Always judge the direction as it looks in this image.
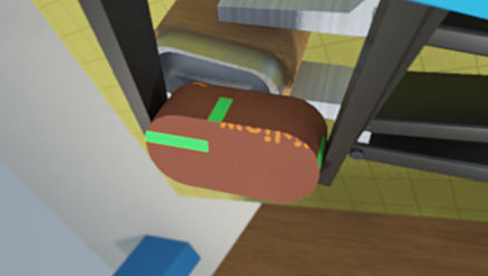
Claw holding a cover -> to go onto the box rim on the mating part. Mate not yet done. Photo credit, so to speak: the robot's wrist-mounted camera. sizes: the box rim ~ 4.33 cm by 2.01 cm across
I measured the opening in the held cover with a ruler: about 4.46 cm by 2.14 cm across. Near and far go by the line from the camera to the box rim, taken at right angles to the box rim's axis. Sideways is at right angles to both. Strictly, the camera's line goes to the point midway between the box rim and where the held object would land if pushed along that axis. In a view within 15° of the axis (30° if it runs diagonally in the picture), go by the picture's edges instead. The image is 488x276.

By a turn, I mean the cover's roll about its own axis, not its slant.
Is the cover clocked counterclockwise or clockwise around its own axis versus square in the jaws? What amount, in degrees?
Counterclockwise, 7 deg
